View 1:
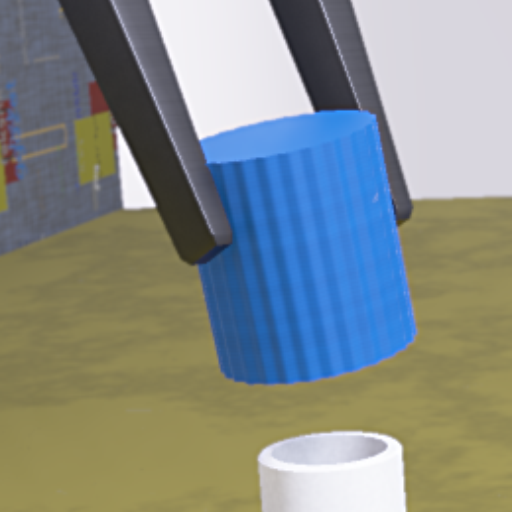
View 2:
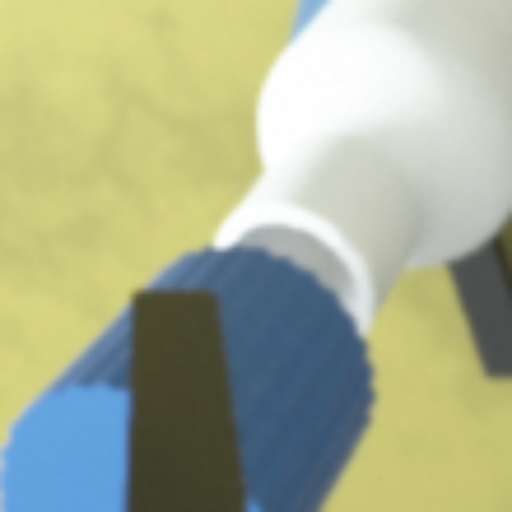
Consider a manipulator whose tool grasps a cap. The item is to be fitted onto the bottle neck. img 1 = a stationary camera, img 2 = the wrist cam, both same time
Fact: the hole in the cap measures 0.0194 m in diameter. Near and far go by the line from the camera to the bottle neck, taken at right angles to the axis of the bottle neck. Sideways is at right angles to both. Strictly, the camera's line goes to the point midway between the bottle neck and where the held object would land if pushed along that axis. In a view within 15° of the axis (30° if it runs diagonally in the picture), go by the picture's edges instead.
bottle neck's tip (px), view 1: (329, 449)
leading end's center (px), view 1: (318, 349)
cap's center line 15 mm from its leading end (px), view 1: (295, 236)
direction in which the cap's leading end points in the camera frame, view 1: [0.18, 0.95, 0.26]
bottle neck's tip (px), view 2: (291, 282)
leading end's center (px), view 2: (253, 362)
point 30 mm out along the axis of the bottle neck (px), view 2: (164, 469)
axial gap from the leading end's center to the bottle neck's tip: 13 mm
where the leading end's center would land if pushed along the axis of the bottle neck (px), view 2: (302, 289)
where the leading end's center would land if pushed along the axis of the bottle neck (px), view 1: (325, 447)
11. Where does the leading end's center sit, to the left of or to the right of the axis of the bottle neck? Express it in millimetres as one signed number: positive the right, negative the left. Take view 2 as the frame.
1
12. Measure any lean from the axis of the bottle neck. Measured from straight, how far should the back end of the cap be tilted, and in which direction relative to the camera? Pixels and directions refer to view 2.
8°, away from the camera
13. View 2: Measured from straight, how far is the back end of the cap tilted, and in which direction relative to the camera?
8°, toward the camera
